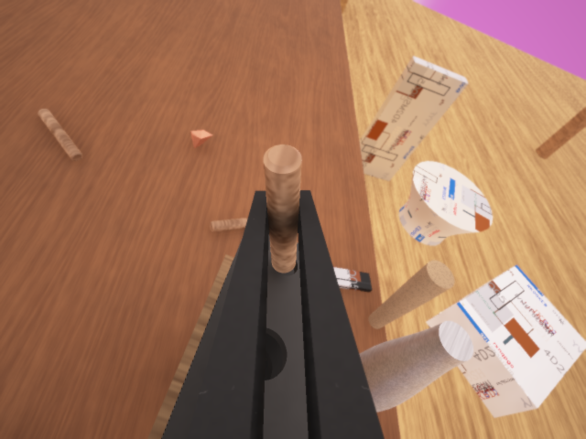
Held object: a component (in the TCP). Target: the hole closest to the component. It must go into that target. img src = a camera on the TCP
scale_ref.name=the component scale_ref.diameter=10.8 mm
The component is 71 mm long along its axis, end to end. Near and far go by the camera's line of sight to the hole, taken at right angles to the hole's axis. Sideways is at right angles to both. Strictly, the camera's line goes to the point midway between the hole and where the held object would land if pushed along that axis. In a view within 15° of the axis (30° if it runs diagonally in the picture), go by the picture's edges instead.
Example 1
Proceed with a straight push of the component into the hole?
No. Tilt the component's upper end 13.2° to the right and 15.1° further from the camera, pivoting on its lower end. Move the component 1.2 mm to the right and 1.8 mm further from the camera. Then guide it straight in.
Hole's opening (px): (285, 264)
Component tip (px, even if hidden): (283, 263)
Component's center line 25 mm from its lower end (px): (283, 236)
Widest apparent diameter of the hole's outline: 25 px
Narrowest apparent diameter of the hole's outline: 20 px
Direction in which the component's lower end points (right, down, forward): [-0.02, 0.53, 0.85]
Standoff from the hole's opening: 2.4 mm
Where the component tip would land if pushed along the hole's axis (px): (282, 265)
